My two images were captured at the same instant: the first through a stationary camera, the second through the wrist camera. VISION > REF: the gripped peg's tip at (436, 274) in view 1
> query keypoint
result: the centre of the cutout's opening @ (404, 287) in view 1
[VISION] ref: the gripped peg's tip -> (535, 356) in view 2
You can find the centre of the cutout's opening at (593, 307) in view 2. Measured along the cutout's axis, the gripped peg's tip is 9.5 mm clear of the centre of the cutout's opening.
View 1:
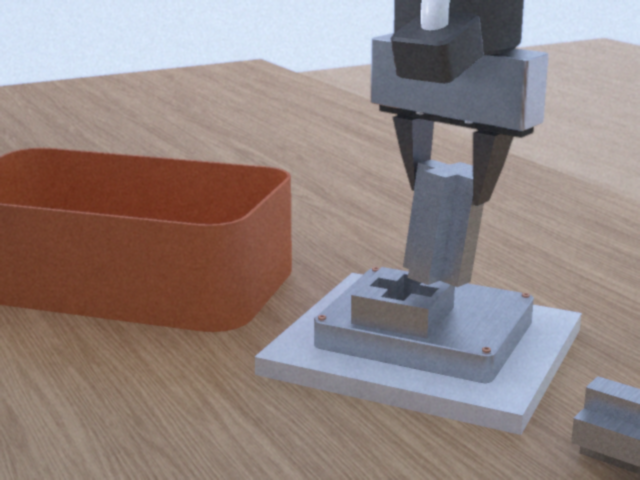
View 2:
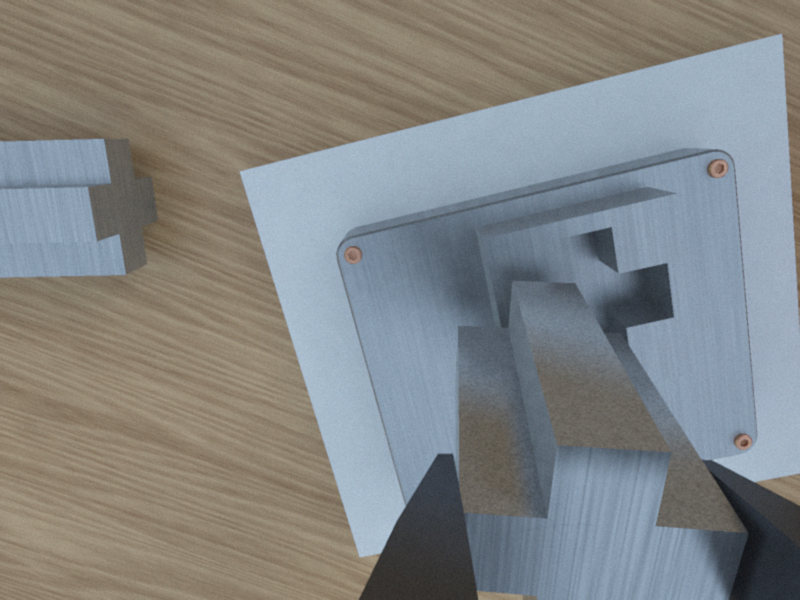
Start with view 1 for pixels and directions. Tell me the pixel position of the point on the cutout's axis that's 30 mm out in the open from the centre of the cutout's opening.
(405, 242)
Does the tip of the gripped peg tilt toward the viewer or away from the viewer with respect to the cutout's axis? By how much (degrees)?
2° toward
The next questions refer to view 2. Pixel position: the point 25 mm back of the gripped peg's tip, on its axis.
(550, 407)
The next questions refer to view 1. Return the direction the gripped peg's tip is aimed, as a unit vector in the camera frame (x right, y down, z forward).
[-0.11, 0.94, 0.32]
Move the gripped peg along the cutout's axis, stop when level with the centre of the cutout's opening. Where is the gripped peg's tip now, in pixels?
(435, 288)
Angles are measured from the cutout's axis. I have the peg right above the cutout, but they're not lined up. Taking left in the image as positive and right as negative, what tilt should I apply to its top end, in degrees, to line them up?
6°
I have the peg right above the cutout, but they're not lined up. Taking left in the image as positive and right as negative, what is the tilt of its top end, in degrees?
-6°
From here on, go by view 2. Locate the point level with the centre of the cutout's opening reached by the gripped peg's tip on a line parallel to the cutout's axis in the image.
(528, 343)
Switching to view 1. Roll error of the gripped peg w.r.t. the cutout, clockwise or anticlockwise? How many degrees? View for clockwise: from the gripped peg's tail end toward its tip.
15° clockwise
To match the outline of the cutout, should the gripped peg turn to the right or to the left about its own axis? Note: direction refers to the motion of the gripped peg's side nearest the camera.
right
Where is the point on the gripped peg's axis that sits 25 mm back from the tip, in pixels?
(442, 236)
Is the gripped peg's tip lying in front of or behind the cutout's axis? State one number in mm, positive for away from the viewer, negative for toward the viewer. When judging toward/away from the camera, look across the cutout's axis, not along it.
0
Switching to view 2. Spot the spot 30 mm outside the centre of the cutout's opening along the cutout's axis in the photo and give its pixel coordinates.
(634, 346)
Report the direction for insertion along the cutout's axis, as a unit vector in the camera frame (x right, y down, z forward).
[0.02, -0.27, 0.96]
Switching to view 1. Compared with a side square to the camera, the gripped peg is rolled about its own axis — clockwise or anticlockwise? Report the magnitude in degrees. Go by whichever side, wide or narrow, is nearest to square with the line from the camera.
31° clockwise
